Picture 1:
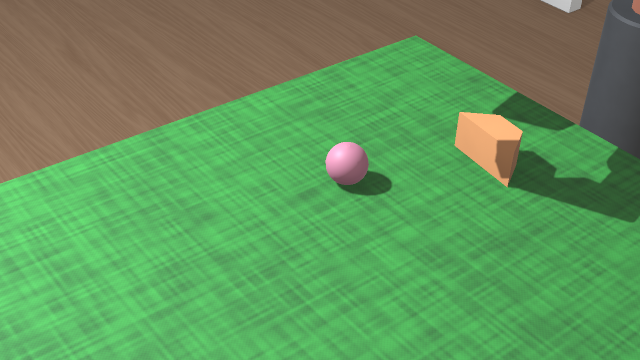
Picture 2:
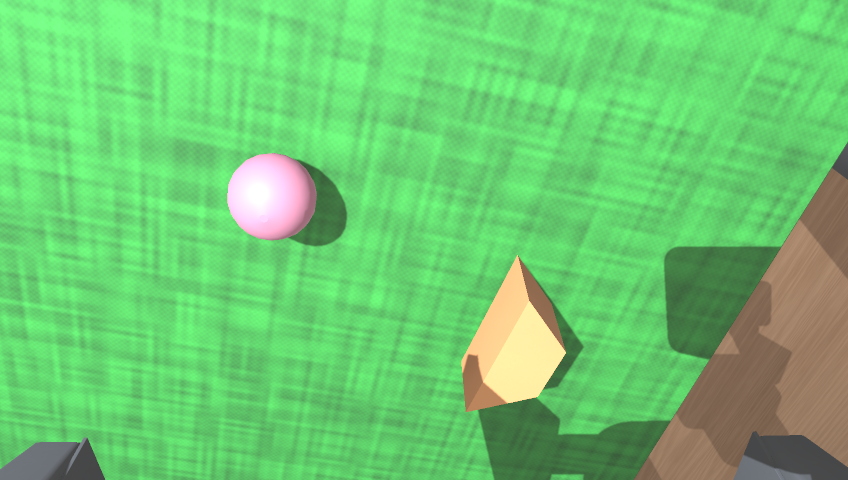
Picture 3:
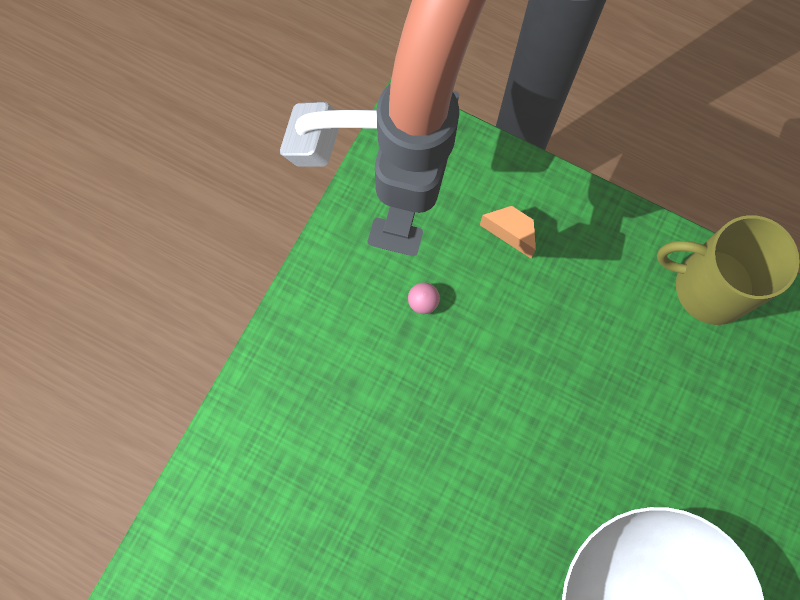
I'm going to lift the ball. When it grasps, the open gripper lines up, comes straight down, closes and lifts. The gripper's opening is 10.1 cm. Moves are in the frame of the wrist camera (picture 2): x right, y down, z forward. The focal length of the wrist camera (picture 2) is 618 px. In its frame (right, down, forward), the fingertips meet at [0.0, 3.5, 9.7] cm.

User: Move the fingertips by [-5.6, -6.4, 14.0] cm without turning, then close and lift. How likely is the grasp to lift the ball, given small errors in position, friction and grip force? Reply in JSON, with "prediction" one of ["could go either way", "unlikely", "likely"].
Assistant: {"prediction": "likely"}

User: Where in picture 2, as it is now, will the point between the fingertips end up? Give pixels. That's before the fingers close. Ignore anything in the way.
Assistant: [276, 164]
